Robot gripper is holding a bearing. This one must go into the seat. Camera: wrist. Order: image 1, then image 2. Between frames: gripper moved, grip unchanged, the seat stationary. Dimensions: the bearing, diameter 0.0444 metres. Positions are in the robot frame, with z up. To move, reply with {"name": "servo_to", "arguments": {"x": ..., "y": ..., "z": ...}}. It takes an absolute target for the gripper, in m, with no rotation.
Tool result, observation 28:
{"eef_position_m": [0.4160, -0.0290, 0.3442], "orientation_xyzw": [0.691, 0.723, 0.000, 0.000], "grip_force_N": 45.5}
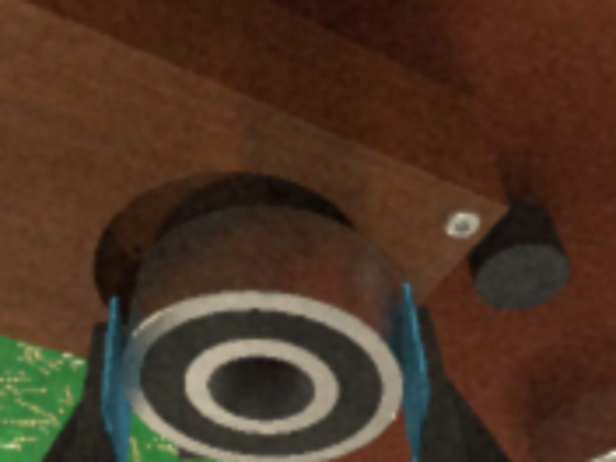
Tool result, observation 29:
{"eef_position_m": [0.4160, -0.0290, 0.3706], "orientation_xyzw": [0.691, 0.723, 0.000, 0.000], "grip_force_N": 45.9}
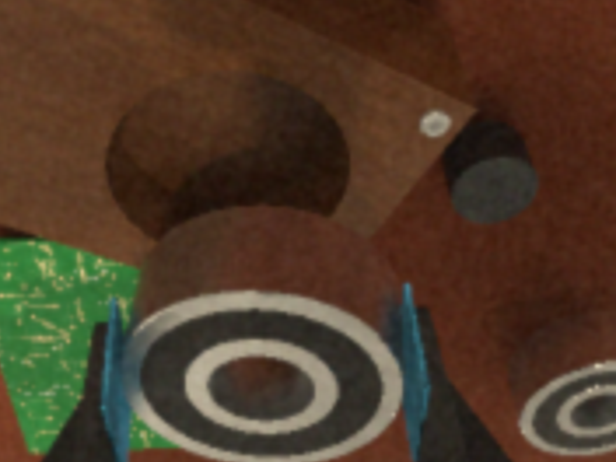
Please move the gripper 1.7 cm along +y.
{"name": "servo_to", "arguments": {"x": 0.4160, "y": -0.0120, "z": 0.3706}}
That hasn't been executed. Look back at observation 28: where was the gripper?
[0.4160, -0.0290, 0.3442]
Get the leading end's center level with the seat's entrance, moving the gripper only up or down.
{"name": "servo_to", "arguments": {"x": 0.4160, "y": -0.0290, "z": 0.3416}}
